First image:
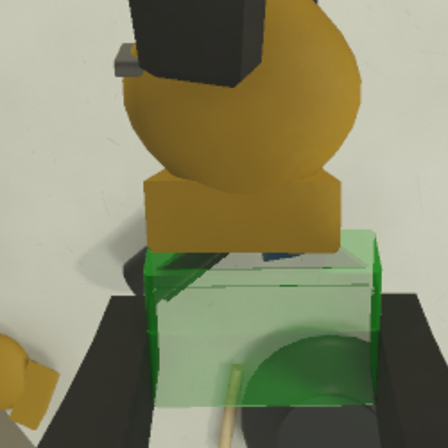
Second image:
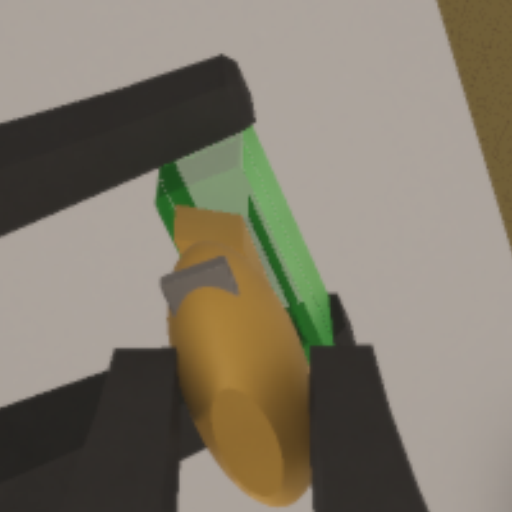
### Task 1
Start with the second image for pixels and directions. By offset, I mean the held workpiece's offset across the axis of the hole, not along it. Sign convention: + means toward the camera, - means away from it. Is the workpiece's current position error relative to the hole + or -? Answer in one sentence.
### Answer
The error is +.
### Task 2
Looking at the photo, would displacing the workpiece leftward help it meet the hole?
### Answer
No
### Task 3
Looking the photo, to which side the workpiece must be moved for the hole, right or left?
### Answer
Right
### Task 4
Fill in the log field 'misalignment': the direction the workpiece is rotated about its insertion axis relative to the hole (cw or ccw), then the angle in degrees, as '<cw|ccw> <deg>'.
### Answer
cw 2.2
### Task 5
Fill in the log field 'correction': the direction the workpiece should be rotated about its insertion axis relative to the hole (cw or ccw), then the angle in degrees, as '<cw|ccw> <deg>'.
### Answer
ccw 2.2
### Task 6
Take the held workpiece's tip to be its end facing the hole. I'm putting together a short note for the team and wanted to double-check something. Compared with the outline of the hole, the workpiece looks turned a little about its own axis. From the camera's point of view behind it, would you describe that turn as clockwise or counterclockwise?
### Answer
Clockwise
